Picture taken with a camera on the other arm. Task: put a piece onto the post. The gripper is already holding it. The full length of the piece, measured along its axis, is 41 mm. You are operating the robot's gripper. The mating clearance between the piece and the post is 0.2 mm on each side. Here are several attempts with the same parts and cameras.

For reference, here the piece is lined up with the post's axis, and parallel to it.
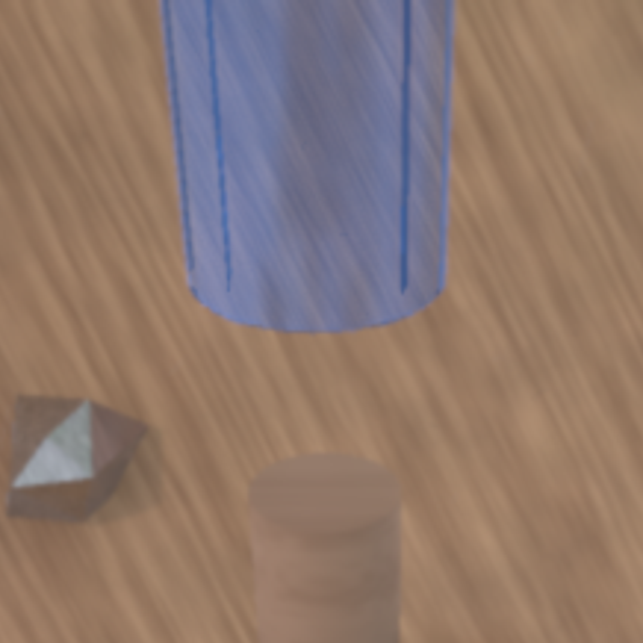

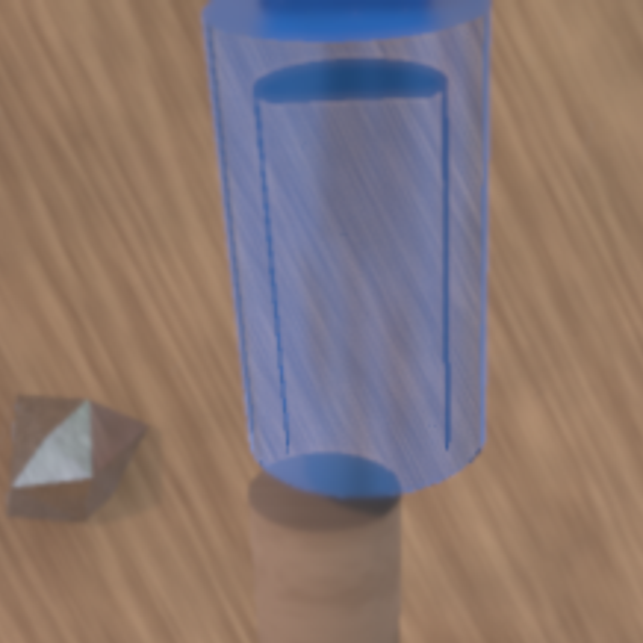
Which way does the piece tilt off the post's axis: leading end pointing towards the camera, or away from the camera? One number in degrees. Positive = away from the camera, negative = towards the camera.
-1

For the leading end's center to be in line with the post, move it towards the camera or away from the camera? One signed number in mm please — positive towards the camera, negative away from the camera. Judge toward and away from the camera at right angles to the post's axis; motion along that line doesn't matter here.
0

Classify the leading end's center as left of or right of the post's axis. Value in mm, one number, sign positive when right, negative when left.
2

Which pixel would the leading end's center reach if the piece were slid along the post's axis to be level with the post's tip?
(368, 487)
